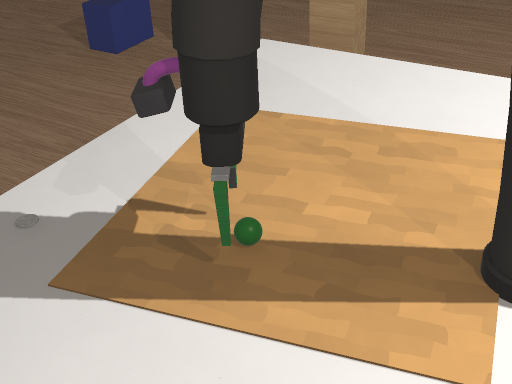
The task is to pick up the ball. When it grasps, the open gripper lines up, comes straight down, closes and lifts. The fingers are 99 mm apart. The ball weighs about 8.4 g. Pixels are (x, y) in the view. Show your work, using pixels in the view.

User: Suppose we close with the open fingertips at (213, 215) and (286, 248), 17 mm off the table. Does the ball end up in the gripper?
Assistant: Way in: clear.
The fingers overlap it by 13 mm from their tips.
Width at the pads: 29 mm
Once gripped, the pads press on it about 10° from head-on.
Weight: about 8.4 g
Center of mass: (248, 231), 2 mm horizontally from the middle of where it's gripped
The pads can hold that.
Answer: Yes.
